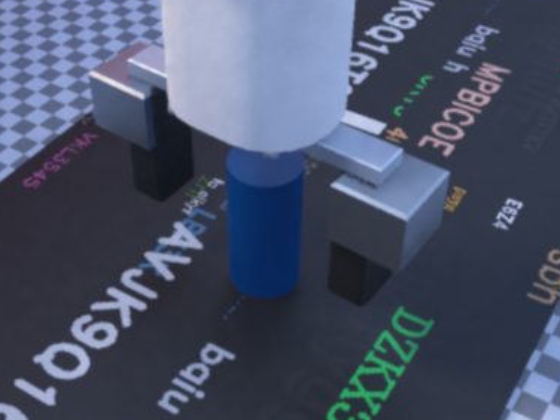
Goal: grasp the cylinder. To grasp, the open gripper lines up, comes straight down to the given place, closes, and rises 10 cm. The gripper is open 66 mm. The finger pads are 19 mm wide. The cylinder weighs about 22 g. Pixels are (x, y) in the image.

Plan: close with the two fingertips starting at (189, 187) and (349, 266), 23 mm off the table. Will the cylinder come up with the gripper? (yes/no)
yes
